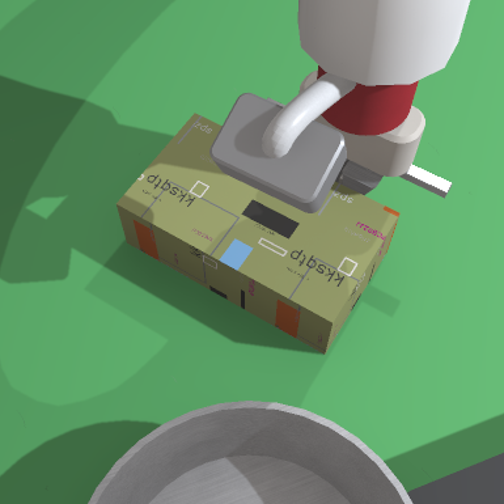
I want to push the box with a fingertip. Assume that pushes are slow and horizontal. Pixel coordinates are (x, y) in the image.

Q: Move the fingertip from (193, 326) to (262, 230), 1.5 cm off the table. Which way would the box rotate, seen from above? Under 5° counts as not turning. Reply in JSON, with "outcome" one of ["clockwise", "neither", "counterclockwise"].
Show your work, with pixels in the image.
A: In the image, it goes mostly up.
The center of mass is at (257, 228). Projected to the push's height, it's at (256, 235).
The push's line passes through the center of mass.
Pushing up, through the center of mass, slides it with almost no turn.
Answer: {"outcome": "neither"}
